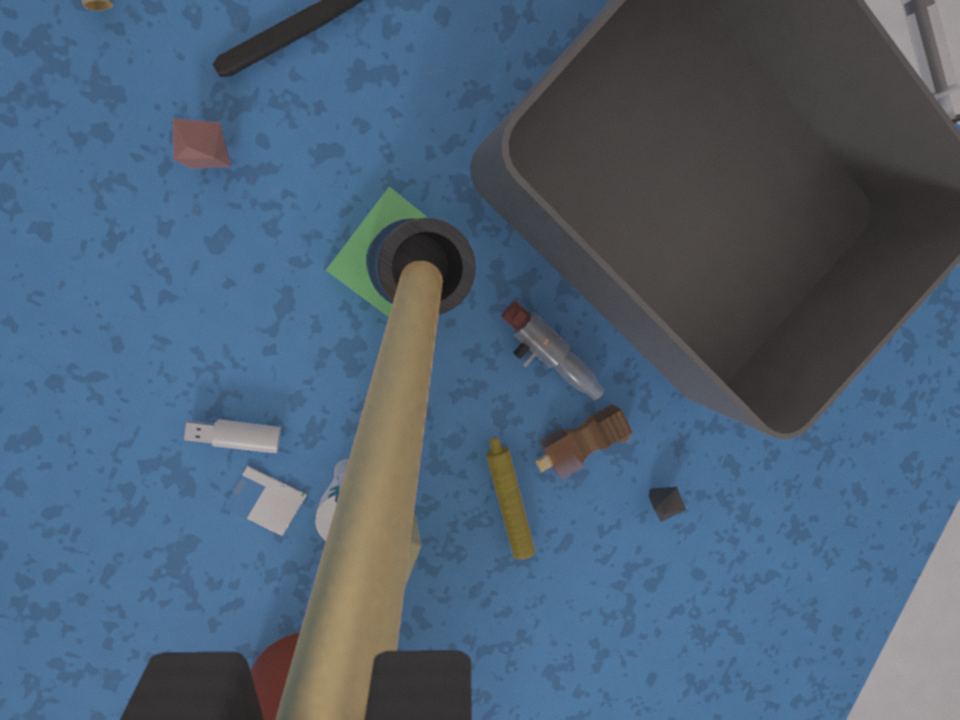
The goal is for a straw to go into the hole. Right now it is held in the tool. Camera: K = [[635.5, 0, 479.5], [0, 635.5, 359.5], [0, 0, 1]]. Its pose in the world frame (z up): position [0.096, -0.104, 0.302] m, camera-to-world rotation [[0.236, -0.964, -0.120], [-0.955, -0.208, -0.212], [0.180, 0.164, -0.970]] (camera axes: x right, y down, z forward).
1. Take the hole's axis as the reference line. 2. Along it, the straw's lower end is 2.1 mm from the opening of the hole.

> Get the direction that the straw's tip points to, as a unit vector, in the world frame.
[0.36, -0.08, -0.93]
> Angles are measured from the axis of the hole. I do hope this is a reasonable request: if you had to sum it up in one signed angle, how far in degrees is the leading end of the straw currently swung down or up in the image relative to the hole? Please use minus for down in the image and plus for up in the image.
+19°
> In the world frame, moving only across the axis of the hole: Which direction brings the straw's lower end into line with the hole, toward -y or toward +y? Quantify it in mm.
1 mm -y
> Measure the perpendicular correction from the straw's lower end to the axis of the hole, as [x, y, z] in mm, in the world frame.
[3.5, -1.0, 0.0]
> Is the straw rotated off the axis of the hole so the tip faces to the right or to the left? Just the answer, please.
right
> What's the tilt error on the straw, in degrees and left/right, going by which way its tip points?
9° right
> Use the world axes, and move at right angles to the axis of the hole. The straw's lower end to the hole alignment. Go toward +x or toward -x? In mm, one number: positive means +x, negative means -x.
+4
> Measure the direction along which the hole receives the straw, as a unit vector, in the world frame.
[0.00, 0.00, -1.00]
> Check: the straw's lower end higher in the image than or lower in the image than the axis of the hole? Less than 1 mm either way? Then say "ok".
lower
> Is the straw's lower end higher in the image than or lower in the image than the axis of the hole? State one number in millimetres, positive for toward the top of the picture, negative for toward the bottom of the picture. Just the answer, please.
-3
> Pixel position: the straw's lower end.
(421, 280)
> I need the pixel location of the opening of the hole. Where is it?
(427, 267)
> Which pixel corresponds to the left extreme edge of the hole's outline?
(391, 268)
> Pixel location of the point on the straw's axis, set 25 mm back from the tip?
(412, 323)
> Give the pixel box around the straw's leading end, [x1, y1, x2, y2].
[400, 260, 442, 299]
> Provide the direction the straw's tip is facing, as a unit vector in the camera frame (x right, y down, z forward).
[-0.01, -0.48, 0.87]
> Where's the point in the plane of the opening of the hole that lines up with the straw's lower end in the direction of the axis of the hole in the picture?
(420, 280)
